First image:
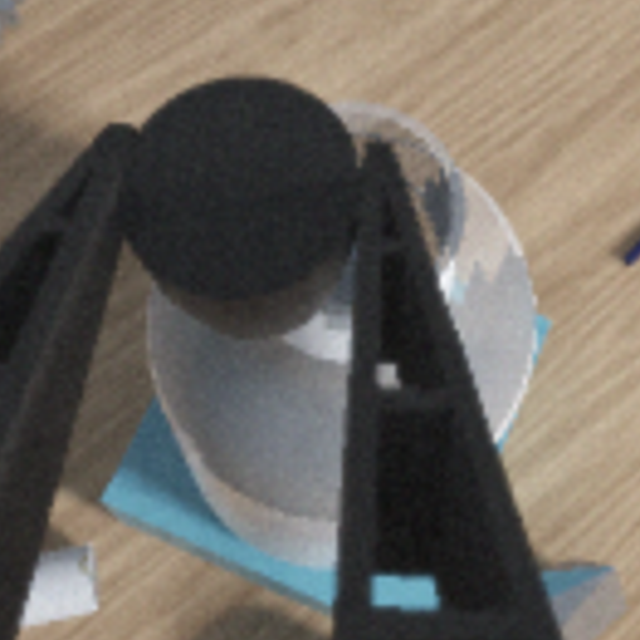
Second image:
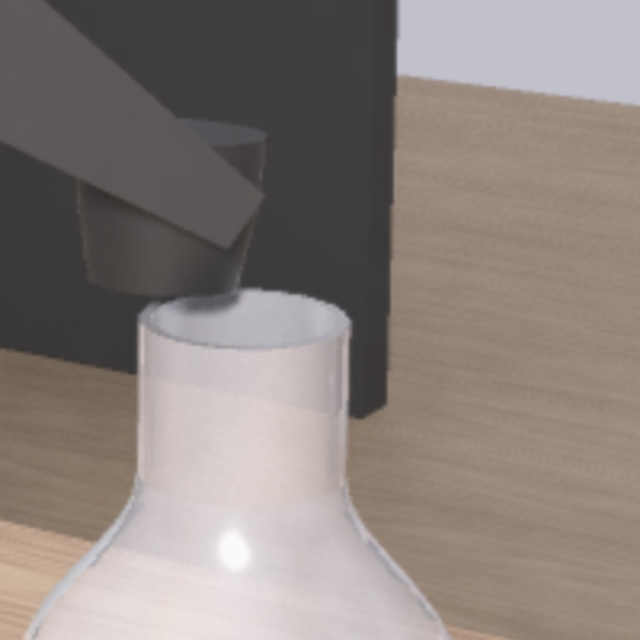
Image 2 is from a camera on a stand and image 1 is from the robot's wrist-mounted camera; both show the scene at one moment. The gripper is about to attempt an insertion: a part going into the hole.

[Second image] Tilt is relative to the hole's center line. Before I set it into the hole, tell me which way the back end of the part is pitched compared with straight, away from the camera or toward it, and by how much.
Away from the camera by 5°
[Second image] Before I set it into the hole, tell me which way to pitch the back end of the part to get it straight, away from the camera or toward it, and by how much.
Toward the camera by 5°
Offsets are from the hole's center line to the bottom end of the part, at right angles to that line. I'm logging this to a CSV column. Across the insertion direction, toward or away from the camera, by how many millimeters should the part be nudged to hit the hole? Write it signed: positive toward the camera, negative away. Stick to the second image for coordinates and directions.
9
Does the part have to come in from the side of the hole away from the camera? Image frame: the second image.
Yes
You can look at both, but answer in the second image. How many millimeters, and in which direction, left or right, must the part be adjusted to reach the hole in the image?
12 mm, right
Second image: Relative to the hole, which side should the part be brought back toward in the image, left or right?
Right
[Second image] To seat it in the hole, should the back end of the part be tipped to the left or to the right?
left
